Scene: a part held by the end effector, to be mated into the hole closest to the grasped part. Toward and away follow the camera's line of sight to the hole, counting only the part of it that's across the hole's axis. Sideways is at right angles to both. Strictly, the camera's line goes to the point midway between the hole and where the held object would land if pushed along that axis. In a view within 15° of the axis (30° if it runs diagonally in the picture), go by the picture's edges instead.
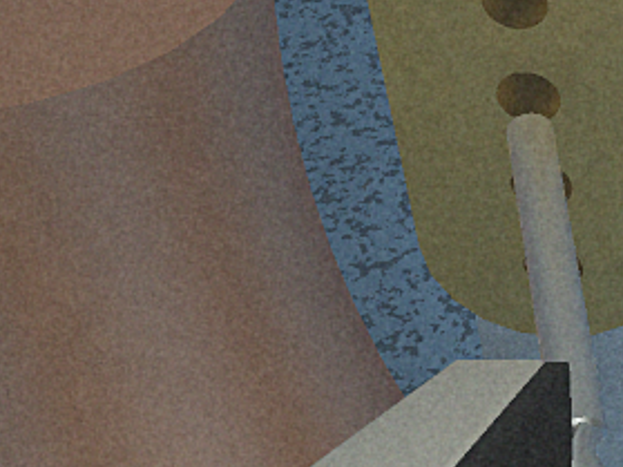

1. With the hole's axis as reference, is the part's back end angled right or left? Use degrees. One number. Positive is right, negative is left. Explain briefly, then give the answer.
Leading end at [529, 127]
20 mm back along its center line: [566, 352]
If it were straight, that would be at [466, 341]
The difference has a component of 99.3 px right
At about 17.28 px/mm, that's 99.3 / 17.28 = 5.7 mm
Its back end leans asin(5.7 / 20) = 17° that way, so its leading end points left
=> 17
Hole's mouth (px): [528, 97]
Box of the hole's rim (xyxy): [496, 72, 560, 122]
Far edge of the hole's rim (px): [521, 120]
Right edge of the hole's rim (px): [559, 106]
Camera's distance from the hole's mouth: 12.8 cm
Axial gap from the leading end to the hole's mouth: 3.0 mm
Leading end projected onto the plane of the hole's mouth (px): [537, 99]
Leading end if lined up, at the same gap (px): [520, 125]
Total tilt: 17 degrees
